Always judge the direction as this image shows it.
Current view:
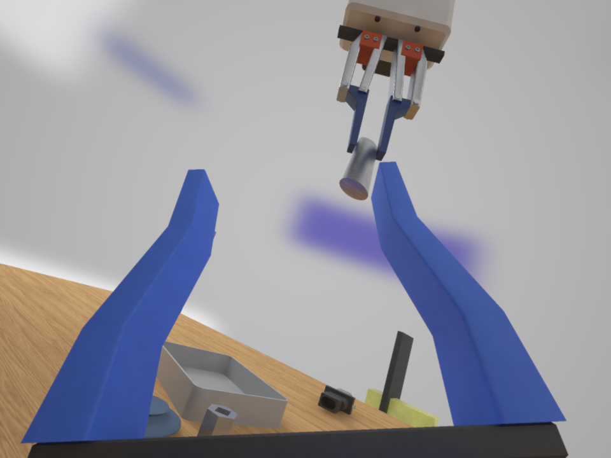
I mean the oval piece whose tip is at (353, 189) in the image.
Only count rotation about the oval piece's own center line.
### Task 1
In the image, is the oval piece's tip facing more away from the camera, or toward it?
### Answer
Toward
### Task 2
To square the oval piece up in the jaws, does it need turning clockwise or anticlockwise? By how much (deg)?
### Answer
18° anticlockwise
